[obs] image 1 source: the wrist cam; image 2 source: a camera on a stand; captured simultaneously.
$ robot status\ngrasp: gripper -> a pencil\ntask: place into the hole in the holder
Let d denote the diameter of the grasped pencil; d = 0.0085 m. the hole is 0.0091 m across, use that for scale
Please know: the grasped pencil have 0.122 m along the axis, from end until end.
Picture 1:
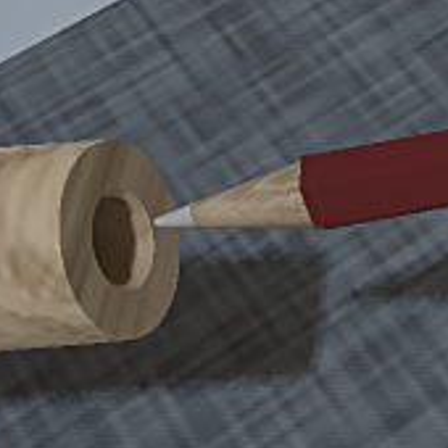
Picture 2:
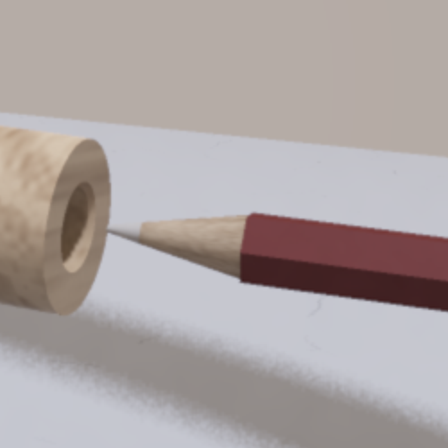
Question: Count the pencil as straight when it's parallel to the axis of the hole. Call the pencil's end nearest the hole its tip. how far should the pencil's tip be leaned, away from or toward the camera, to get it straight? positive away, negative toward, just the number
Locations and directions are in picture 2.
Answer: +7°
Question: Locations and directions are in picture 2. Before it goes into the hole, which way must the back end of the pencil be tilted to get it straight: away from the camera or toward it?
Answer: The back end must be tilted 7° toward the camera.
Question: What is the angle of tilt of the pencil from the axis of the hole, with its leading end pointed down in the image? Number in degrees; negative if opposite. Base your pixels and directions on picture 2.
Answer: 2
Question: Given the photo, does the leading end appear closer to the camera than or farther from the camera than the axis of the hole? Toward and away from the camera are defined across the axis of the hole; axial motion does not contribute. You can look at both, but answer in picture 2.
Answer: farther
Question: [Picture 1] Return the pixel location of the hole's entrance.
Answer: [124, 239]
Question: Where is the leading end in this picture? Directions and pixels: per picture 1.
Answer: [156, 222]
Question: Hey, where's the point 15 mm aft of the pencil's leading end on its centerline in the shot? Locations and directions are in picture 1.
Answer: [307, 194]
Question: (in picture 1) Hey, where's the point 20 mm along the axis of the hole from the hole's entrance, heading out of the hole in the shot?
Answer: [324, 223]
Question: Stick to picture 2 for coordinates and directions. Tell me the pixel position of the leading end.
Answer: [107, 228]
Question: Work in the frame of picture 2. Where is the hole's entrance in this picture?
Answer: [78, 227]
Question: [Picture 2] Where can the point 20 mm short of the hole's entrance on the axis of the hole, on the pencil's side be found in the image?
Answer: [249, 255]
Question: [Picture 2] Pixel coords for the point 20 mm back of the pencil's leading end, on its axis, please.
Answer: [283, 252]
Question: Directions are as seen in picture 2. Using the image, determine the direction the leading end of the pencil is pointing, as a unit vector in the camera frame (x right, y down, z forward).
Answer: [-0.95, -0.11, 0.28]
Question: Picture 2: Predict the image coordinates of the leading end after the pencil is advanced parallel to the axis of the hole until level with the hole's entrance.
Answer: [84, 224]
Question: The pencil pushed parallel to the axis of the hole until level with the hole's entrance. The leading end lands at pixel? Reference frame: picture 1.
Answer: [127, 224]
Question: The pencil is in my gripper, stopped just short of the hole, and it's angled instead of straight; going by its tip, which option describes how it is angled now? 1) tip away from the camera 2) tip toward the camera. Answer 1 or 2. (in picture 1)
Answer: 2
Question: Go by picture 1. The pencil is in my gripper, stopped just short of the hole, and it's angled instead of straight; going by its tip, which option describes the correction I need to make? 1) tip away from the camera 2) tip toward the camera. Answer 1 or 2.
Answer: 1
